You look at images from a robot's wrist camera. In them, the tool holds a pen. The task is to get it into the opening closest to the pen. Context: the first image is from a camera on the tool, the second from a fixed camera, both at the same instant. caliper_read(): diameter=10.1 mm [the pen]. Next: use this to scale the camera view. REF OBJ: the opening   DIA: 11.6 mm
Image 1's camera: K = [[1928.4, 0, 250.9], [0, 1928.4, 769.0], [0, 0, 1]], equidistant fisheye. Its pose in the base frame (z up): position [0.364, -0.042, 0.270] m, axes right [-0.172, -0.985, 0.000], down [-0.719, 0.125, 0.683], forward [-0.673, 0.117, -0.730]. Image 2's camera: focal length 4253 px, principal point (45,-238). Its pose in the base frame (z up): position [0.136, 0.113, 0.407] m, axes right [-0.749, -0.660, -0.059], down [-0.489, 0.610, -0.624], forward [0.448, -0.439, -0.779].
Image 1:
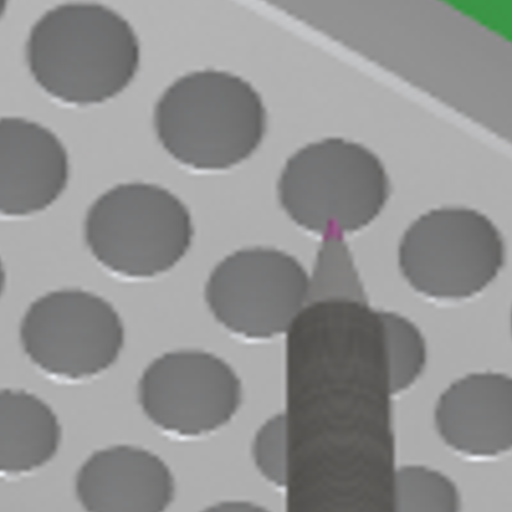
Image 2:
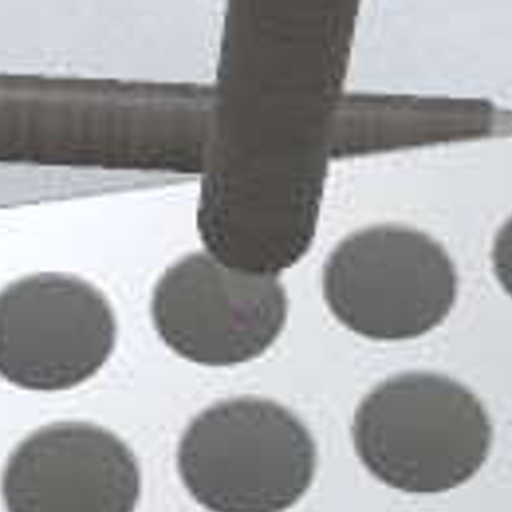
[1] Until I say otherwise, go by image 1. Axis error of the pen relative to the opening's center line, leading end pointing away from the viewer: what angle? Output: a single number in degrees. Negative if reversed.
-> -9
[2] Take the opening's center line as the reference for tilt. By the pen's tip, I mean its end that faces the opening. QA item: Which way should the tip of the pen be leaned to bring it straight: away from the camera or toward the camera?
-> The tip should be leaned 9° away from the camera.
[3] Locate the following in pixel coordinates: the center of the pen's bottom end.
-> (332,222)
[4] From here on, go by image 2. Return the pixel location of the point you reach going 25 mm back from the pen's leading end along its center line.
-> (260,196)
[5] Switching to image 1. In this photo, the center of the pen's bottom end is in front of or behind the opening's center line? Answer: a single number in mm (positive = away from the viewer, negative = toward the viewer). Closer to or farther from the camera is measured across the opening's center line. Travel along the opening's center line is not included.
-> 3
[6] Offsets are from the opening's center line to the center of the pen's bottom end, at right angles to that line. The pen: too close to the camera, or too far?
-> Too far
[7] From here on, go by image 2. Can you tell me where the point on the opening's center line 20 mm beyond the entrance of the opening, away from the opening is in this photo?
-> (213,184)
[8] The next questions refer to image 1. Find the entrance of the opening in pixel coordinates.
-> (333,190)
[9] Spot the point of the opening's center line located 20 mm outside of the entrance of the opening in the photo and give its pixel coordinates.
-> (340,277)
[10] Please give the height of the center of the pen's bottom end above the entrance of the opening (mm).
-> 2
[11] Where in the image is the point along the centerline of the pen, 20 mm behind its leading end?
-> (336,336)
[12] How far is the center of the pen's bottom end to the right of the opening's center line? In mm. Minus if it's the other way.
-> 0
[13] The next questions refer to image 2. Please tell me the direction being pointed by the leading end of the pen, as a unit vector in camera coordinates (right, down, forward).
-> [-0.03, 0.52, 0.85]
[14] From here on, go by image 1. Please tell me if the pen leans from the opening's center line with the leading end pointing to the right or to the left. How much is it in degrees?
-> 1° right
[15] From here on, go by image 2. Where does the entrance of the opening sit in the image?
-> (219,306)
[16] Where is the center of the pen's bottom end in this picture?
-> (240,318)
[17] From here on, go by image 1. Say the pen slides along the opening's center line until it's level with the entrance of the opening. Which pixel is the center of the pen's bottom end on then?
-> (332,215)
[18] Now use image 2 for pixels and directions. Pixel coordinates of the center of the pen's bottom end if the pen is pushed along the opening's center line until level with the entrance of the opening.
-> (240,328)
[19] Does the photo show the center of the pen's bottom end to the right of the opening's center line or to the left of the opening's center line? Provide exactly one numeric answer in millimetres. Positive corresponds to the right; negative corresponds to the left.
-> 2
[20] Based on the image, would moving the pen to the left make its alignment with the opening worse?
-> No
